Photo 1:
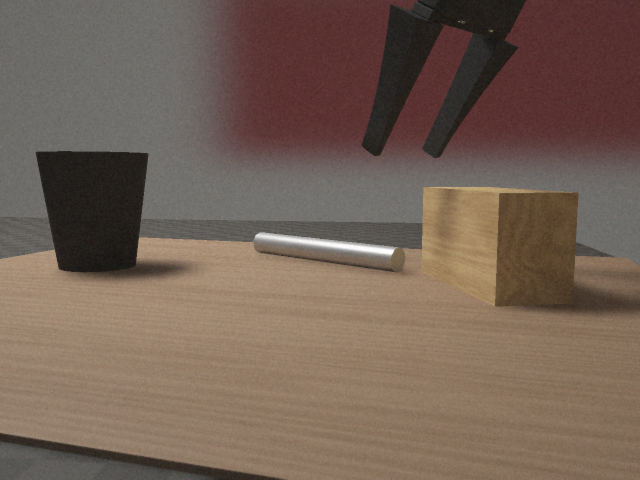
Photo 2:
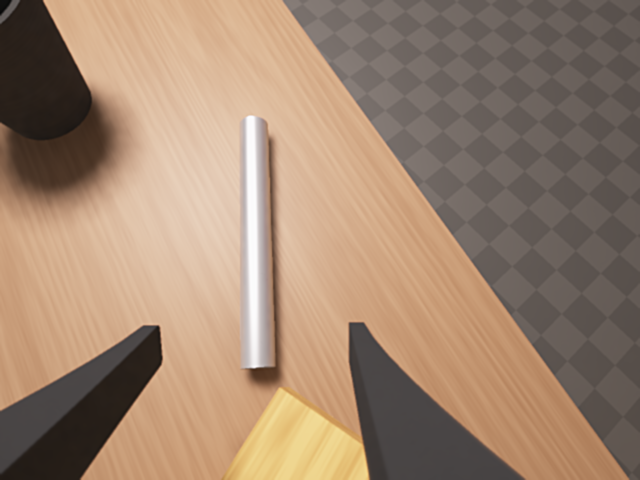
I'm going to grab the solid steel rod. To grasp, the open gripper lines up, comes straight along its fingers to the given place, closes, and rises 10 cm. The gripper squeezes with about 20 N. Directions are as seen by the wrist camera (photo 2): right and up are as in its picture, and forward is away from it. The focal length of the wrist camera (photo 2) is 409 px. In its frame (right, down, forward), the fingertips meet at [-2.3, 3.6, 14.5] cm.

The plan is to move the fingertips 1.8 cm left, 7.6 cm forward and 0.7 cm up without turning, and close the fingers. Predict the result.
It slips out of the fingers as they lift.

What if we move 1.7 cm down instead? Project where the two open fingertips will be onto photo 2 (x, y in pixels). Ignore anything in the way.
[161, 392] and [348, 389]

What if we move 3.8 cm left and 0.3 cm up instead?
[52, 335] and [240, 332]

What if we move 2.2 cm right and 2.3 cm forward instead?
[236, 328] and [397, 326]

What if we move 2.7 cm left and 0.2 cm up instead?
[85, 336] and [272, 334]
